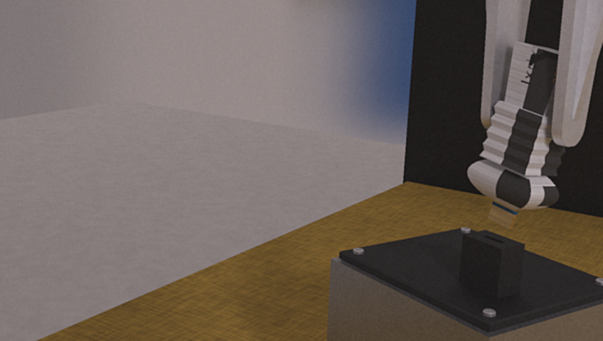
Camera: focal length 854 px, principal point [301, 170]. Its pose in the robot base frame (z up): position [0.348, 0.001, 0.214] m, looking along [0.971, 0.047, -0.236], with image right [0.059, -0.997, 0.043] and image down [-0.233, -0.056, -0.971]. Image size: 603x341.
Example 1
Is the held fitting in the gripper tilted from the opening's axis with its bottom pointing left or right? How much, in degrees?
11° left
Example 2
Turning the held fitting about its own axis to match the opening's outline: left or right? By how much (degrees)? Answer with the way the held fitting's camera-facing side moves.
4° left
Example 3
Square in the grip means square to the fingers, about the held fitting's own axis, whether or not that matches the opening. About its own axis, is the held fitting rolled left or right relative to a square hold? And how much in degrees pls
2° left
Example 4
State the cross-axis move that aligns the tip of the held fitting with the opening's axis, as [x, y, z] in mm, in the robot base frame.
[45.8, -7.2, 0.0]
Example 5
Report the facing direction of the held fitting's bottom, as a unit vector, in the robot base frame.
[0.01, 0.19, -0.98]
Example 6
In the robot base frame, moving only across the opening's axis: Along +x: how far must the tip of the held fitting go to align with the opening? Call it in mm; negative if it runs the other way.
45.8
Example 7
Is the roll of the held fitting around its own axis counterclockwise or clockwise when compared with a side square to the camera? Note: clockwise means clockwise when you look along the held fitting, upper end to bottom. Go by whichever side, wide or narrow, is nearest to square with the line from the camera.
clockwise
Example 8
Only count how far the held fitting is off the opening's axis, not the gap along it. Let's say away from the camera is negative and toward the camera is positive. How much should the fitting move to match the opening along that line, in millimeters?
-46.3 mm
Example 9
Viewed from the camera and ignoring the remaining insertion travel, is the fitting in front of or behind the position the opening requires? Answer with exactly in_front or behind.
in_front
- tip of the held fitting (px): [499, 223]
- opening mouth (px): [493, 239]
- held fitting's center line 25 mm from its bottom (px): [524, 146]
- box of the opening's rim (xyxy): [482, 235, 505, 243]
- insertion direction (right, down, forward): [-0.04, 0.97, 0.24]
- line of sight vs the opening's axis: 73°
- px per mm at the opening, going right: 2.8
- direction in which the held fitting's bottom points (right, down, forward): [-0.23, 0.94, 0.25]
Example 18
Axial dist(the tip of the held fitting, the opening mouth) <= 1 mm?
no
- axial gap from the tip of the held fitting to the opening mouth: 19.5 mm
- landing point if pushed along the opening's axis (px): [493, 283]
